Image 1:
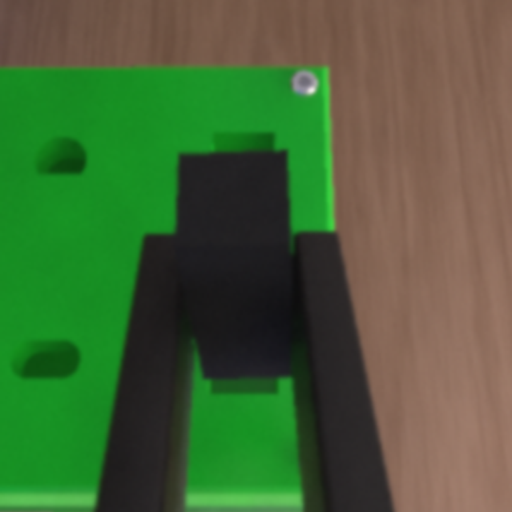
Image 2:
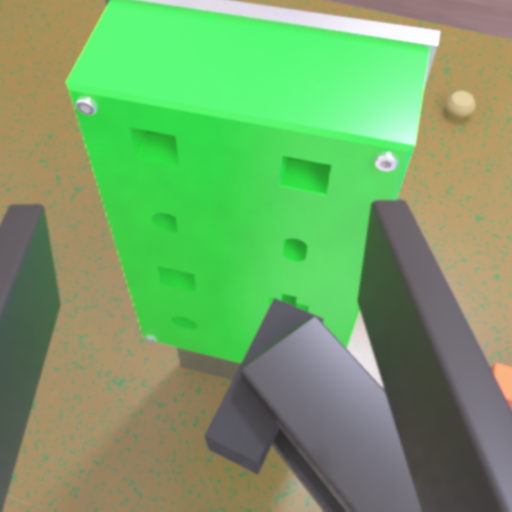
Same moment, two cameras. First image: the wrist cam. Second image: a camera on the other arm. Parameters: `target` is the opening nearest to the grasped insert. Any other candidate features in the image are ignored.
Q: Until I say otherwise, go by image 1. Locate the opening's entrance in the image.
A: [243, 359]
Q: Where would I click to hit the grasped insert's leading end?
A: [246, 339]
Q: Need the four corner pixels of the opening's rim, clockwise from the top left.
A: [210, 327], [276, 327], [277, 392], [210, 392]
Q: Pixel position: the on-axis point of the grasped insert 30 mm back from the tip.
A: [235, 221]
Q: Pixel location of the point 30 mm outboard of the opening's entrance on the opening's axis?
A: [243, 316]
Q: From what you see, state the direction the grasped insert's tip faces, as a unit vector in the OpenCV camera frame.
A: [0.04, 0.50, 0.87]
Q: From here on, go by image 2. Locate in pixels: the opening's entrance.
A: [304, 176]
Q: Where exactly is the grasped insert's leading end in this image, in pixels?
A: [297, 318]
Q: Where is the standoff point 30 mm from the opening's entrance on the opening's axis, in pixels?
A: [279, 270]
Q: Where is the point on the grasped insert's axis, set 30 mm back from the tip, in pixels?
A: [241, 434]
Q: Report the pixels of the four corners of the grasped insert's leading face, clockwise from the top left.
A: [274, 297], [324, 318], [319, 339], [273, 318]
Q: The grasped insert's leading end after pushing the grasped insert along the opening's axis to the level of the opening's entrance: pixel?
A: [329, 180]
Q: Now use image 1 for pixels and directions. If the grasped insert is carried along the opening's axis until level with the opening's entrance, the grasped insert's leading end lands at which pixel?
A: [245, 394]
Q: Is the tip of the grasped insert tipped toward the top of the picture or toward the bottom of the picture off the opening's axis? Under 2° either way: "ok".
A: down
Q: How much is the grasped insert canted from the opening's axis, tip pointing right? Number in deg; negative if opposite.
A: 2
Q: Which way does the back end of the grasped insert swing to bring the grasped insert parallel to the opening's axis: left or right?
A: right
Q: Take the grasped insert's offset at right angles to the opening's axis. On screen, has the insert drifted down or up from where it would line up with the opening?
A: Down
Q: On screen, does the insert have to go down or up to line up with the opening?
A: Up
